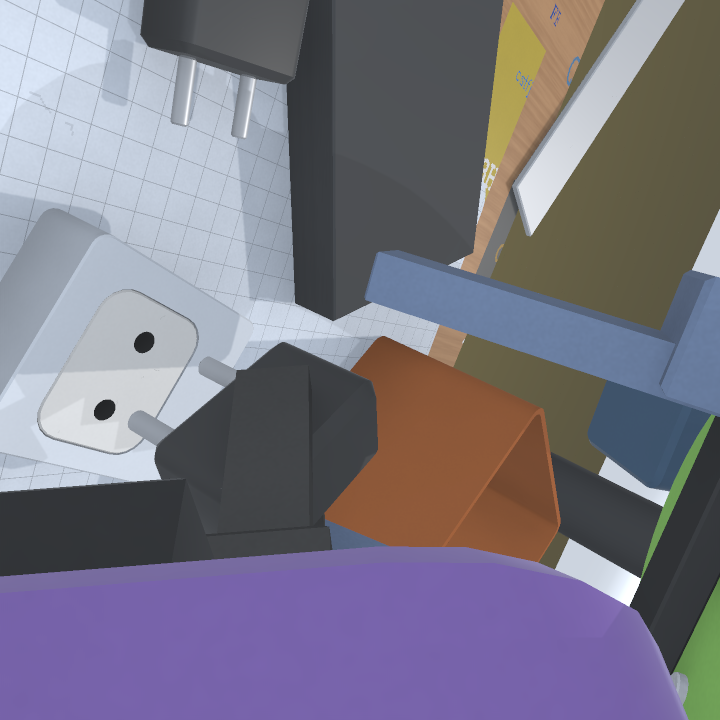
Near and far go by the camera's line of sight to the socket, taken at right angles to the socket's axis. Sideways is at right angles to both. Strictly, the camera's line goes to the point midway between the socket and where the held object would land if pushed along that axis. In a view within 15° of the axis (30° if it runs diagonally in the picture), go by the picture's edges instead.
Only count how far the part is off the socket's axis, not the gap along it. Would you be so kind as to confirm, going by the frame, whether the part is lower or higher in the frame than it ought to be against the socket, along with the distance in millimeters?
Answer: Higher, 3.2 mm

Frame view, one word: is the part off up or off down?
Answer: up

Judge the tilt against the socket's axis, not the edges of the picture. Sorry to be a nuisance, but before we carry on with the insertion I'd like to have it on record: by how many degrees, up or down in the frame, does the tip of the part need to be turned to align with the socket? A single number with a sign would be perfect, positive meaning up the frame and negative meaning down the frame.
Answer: +4°

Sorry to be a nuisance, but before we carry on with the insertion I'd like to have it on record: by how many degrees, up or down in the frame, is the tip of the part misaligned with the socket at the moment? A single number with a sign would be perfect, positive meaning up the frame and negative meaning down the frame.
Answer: -4°

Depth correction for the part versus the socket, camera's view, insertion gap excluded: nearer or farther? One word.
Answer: farther

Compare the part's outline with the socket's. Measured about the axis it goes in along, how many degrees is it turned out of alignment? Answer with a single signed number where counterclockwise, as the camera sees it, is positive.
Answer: -36 degrees

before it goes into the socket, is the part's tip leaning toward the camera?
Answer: yes

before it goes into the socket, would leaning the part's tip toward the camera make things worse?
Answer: yes

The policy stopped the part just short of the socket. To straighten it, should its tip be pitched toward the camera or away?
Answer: Its tip should be pitched away from the camera.
